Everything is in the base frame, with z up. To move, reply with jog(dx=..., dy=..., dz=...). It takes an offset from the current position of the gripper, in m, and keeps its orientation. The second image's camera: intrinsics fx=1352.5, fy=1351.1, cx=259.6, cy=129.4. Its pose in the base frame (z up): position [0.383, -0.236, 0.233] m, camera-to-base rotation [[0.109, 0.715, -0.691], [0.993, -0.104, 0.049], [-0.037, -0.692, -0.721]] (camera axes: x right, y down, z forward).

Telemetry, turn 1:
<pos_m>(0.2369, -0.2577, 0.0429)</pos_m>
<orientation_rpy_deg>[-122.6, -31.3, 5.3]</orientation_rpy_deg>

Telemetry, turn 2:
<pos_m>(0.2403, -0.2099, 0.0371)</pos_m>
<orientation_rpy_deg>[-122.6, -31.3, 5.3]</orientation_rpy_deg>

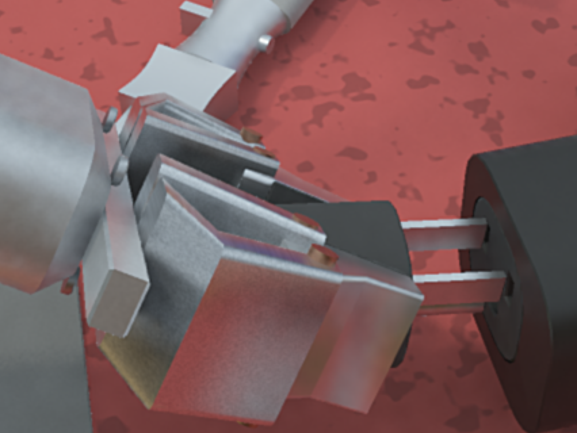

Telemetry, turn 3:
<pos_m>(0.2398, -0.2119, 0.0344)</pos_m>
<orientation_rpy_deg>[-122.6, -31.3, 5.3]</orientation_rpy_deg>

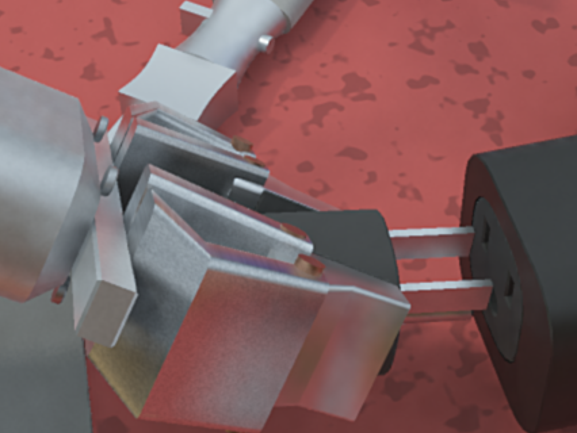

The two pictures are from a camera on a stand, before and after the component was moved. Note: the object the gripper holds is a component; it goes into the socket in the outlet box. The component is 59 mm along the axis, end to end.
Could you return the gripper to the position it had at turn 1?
jog(dx=-0.0029, dy=-0.0458, dz=0.0085)

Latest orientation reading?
[-122.6, -31.3, 5.3]
